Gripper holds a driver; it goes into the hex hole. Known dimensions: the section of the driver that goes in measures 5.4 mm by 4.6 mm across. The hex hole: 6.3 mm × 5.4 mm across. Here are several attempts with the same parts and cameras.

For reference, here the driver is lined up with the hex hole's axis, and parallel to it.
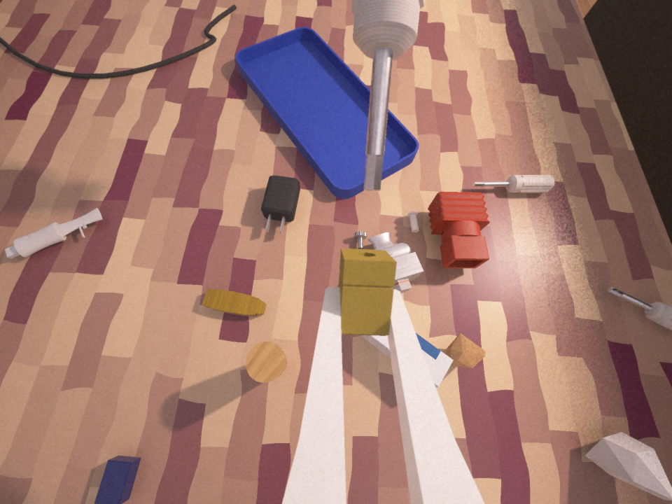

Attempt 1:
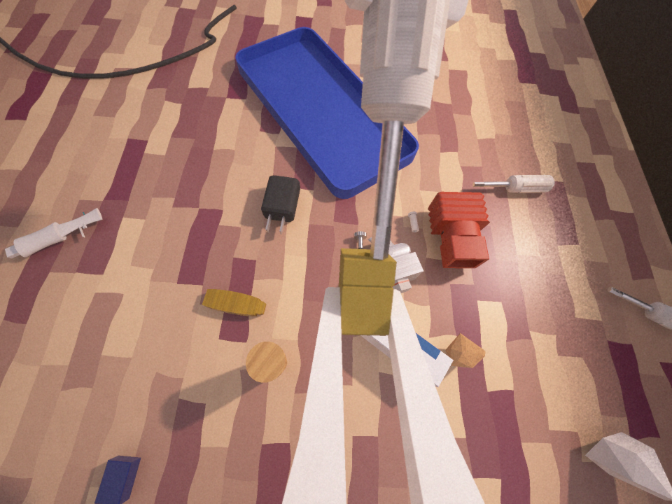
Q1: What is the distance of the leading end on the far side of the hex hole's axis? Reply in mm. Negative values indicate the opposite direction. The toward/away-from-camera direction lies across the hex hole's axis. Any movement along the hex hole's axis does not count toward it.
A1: -4.6
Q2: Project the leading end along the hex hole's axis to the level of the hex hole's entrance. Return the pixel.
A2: (378, 258)
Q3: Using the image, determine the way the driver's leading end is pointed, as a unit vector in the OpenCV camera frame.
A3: [-0.05, 0.94, 0.33]

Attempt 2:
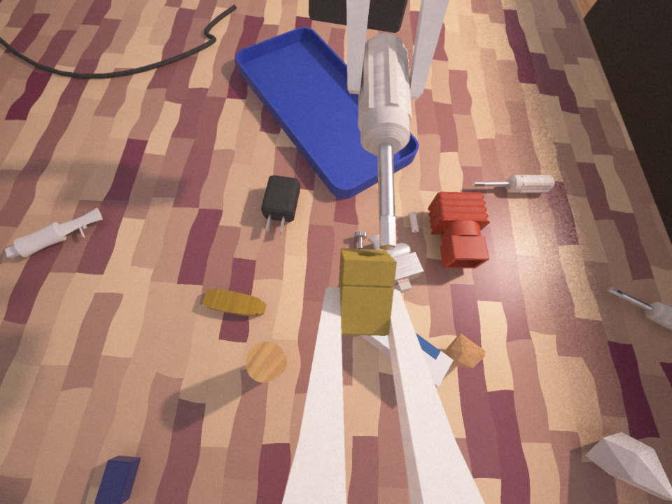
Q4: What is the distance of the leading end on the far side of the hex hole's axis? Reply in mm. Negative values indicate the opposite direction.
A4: 1.0
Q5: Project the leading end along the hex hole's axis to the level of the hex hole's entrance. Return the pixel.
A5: (386, 255)
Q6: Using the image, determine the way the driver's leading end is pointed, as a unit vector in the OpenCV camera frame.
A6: [-0.02, 0.96, -0.28]
